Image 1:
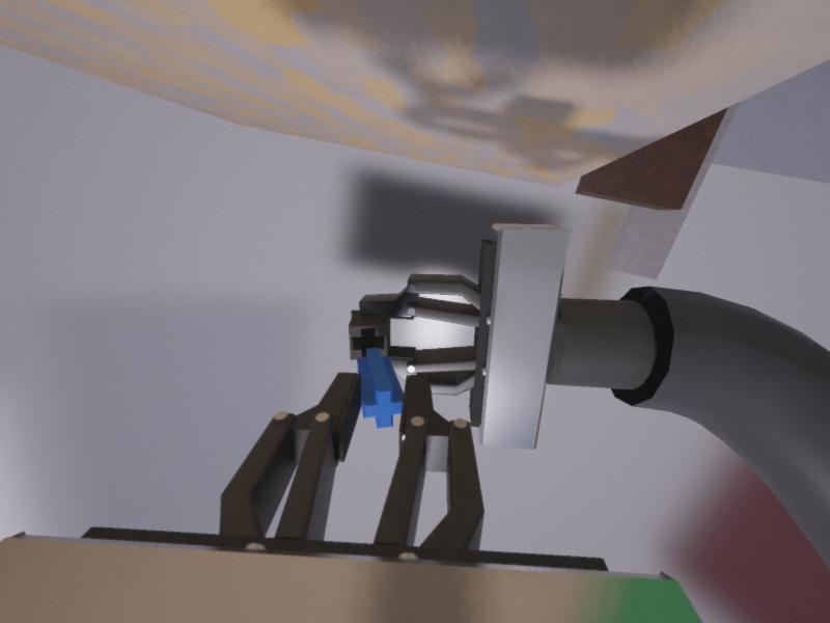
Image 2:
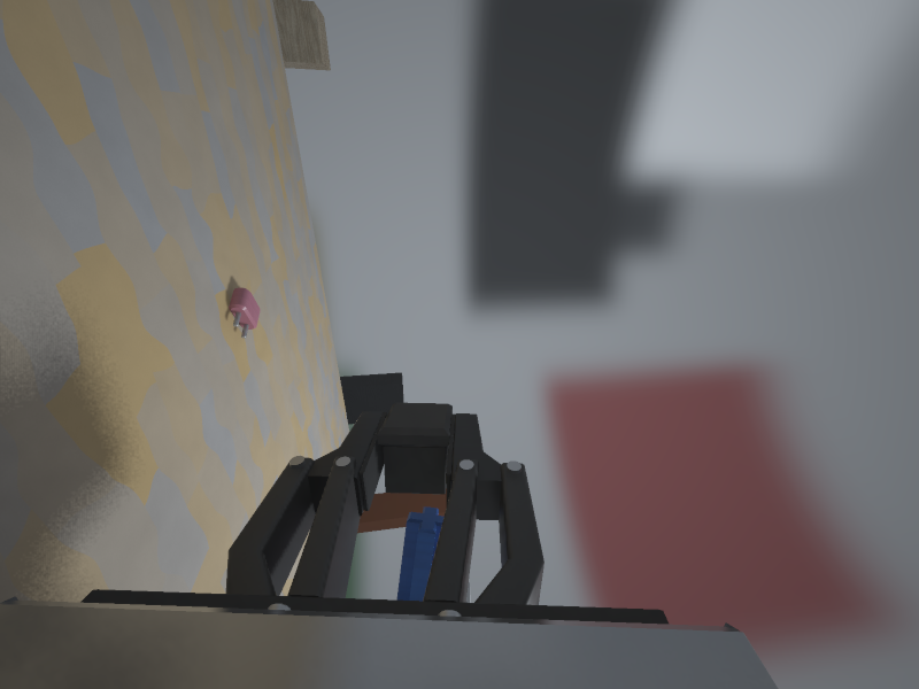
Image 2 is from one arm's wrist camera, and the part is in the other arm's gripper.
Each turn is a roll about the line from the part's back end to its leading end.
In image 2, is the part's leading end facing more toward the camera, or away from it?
toward

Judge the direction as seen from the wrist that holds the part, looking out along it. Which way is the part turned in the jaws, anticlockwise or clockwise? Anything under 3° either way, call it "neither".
neither
